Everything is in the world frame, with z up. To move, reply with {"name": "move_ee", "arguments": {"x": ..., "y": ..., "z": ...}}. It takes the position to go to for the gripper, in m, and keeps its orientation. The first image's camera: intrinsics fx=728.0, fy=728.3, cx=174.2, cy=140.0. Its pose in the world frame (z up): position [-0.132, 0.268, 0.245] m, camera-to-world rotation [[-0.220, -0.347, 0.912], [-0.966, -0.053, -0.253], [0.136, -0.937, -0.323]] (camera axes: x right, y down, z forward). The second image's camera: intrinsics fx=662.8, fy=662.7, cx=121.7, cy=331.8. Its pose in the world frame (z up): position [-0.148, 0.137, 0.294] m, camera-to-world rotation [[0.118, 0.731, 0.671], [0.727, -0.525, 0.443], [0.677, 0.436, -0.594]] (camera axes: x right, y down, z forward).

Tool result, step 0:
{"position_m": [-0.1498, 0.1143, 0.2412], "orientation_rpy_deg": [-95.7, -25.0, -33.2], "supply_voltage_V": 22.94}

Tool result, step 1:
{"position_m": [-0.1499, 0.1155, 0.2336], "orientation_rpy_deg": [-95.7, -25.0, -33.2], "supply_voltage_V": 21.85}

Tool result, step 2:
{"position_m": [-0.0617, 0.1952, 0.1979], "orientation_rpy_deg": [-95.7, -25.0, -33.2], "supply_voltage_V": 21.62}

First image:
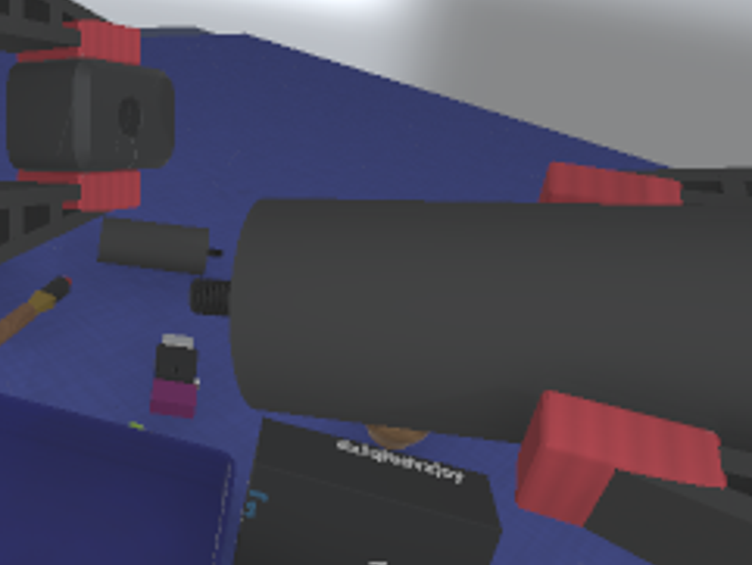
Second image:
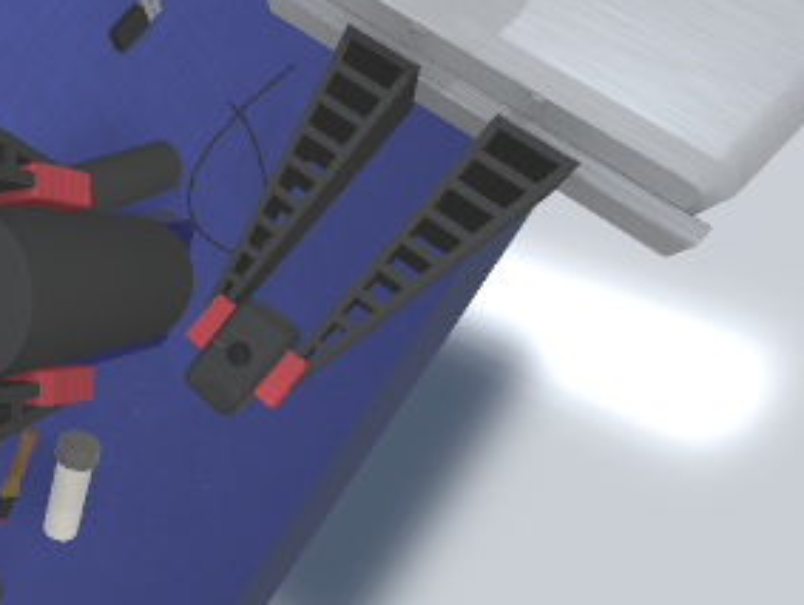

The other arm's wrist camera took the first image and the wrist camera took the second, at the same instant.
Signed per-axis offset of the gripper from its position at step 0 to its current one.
[0.0881, 0.0809, -0.0433]
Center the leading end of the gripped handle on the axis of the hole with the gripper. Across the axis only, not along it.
{"name": "move_ee", "arguments": {"x": -0.0482, "y": 0.1935, "z": 0.2245}}
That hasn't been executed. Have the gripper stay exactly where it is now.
{"name": "move_ee", "arguments": {"x": -0.0617, "y": 0.1952, "z": 0.1979}}
